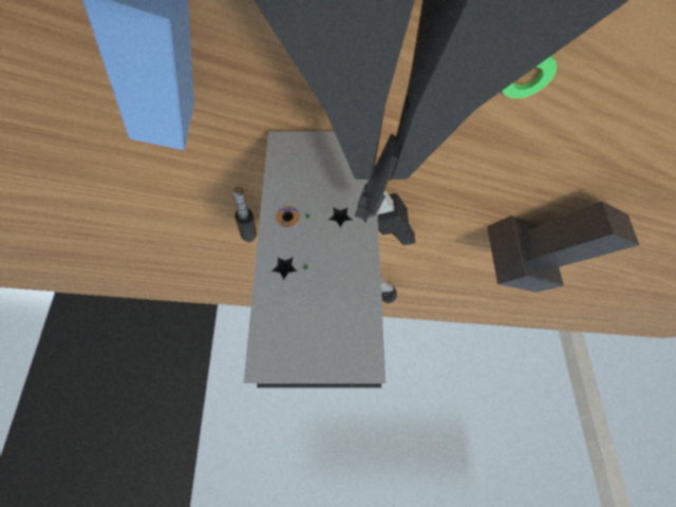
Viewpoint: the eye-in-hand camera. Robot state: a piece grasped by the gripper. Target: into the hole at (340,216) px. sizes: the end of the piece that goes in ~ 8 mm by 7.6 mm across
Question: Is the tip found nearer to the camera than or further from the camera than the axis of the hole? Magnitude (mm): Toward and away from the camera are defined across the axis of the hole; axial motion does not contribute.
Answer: 3.3 mm nearer
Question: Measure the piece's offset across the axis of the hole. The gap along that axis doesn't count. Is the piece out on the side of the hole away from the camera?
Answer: No
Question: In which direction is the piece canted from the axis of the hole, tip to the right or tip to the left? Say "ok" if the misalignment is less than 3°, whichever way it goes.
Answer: Left
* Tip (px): (363, 214)
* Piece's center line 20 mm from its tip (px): (377, 183)
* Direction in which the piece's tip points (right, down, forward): [-0.13, 0.36, 0.92]
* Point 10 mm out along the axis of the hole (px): (340, 203)
